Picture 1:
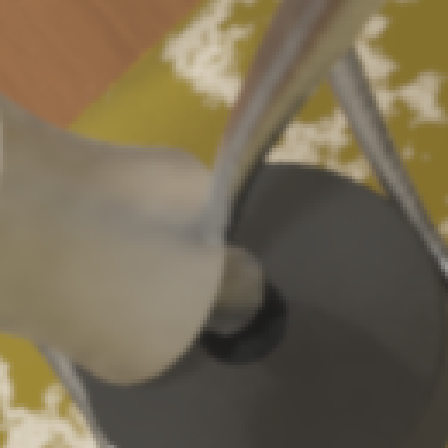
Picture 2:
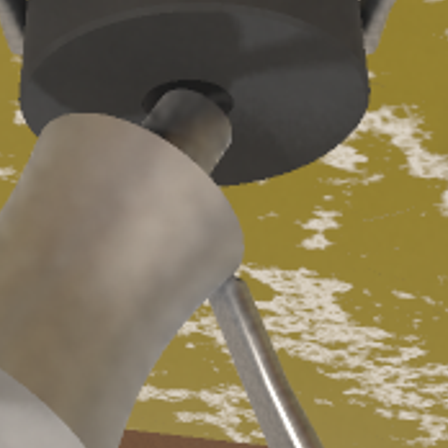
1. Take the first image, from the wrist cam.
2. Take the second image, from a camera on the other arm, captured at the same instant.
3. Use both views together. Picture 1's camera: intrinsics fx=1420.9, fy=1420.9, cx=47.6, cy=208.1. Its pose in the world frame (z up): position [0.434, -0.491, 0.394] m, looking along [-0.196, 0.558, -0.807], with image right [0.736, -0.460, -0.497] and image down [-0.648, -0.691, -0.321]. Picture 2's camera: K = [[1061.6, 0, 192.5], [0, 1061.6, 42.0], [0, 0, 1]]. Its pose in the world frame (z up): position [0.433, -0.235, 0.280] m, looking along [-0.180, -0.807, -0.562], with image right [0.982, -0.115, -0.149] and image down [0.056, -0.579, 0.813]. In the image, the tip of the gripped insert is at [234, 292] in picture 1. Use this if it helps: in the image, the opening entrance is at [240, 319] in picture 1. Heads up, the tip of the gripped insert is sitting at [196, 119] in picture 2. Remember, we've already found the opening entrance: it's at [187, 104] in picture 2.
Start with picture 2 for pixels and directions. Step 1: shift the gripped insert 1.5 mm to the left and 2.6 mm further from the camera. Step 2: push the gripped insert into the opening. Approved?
No. Tilt the gripped insert's rear end 28.6° to the right and 12.4° further from the camera, pivoting on its tip. Then make that move, and push it straight in.
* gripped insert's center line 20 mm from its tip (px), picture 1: [140, 263]
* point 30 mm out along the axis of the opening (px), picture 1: [189, 248]
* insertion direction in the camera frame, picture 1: [0.36, 0.41, 0.84]
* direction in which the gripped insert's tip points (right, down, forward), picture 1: [0.79, 0.25, 0.56]
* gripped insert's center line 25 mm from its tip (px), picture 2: [120, 226]
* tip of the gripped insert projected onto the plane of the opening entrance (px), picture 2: [196, 96]
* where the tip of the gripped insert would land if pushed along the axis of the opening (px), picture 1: [241, 302]
